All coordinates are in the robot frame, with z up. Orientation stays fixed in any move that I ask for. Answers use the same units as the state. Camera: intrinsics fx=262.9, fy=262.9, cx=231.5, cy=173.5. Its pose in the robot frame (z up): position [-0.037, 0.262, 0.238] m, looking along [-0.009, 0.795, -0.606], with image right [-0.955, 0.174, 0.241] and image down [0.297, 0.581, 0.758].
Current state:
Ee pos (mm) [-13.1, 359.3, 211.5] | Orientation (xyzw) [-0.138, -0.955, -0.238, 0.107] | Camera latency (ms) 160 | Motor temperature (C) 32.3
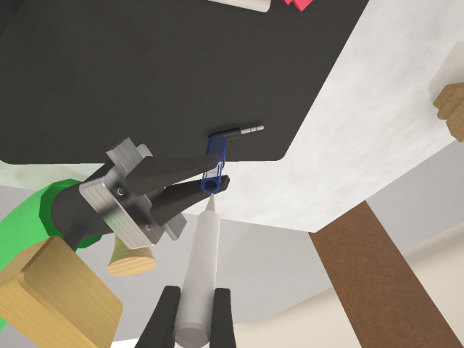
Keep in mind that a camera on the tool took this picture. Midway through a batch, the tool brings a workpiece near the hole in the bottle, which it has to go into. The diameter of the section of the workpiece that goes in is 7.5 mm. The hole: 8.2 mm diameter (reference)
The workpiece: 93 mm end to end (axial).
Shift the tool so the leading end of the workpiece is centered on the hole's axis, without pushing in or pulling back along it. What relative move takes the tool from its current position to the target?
[0.4, -3.7, -1.9]
